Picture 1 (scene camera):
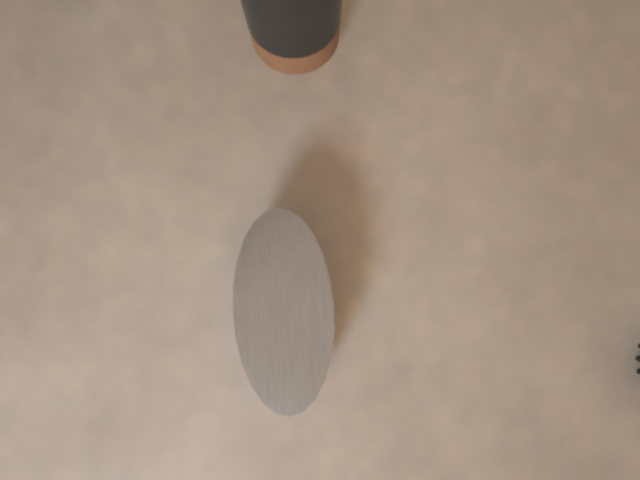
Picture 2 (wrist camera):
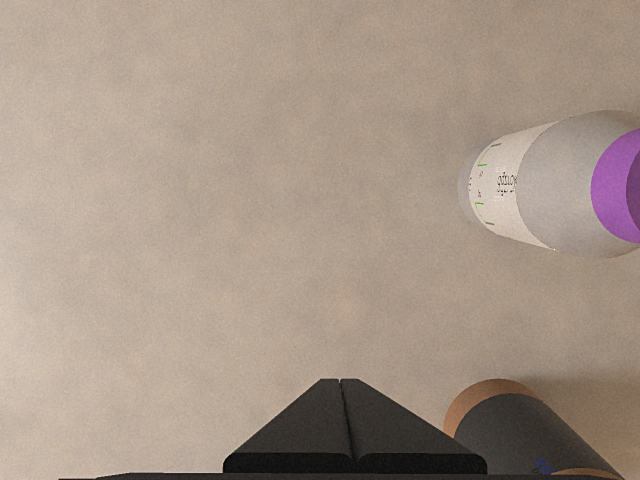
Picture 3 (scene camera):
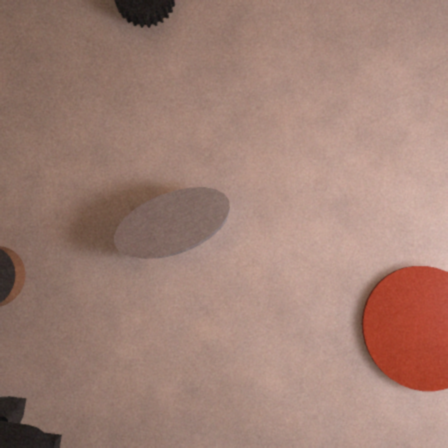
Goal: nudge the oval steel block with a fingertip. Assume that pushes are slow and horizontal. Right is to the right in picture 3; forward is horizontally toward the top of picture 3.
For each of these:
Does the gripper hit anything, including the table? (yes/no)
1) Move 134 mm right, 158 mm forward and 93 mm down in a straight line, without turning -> yes
